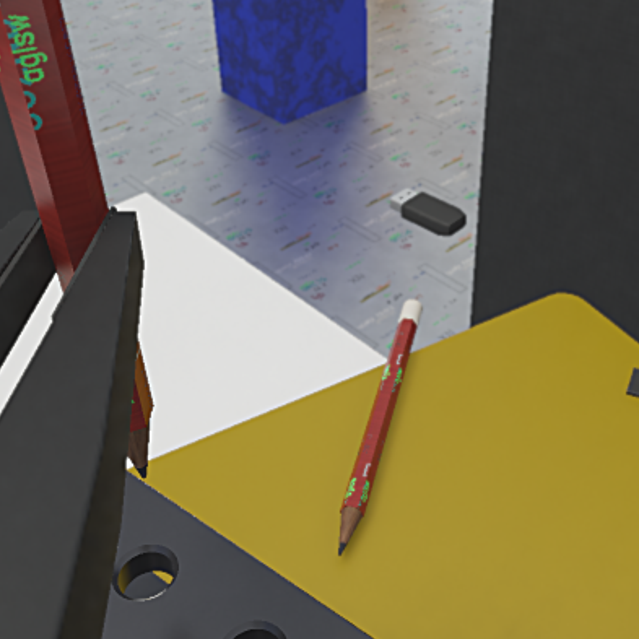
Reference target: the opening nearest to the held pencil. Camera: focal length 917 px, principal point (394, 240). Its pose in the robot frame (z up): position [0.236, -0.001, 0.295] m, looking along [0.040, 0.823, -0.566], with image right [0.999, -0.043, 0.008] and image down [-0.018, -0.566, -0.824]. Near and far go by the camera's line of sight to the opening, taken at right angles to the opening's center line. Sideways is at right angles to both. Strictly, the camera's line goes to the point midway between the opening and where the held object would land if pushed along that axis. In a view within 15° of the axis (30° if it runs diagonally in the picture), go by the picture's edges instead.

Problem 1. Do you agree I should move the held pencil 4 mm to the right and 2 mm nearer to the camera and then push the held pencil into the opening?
No. That move goes the wrong way. Tilt the held pencil's rear end 6.2 degrees further from the camera, pivoting on its bottom. Shift the held pencil 4 mm to the left and 2 mm nearer to the camera. Then guide it straight in.

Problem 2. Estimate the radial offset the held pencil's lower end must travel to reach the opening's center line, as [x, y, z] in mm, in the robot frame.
[-2.8, -3.4, 0.0]

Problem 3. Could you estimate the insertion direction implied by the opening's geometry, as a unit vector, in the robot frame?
[0.00, 0.00, -1.00]

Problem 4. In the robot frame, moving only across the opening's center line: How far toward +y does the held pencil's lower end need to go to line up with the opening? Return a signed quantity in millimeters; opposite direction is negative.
-3

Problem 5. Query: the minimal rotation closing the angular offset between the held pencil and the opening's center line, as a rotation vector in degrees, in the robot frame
[-6, -1, 0]

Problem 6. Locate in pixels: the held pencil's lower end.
(144, 476)

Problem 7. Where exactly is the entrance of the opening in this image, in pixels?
(145, 571)

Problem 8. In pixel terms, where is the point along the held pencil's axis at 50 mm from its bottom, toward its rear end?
(94, 288)

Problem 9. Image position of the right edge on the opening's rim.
(172, 563)

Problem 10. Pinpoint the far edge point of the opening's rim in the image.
(140, 550)

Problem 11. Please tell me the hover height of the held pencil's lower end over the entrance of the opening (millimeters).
25 mm

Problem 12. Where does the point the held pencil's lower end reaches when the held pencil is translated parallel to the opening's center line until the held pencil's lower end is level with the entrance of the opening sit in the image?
(161, 557)
